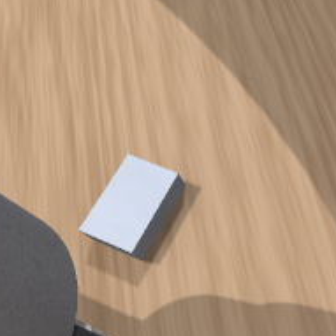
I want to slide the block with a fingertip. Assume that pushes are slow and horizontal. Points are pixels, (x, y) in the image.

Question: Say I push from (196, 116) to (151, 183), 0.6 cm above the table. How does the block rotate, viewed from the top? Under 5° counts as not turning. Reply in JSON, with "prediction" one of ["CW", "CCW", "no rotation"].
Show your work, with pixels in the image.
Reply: In the image, it goes mostly down.
The center of mass is at (135, 206).
The push's line passes through the center of mass.
Pushing down, through the center of mass, slides it with almost no turn.
Answer: {"prediction": "no rotation"}
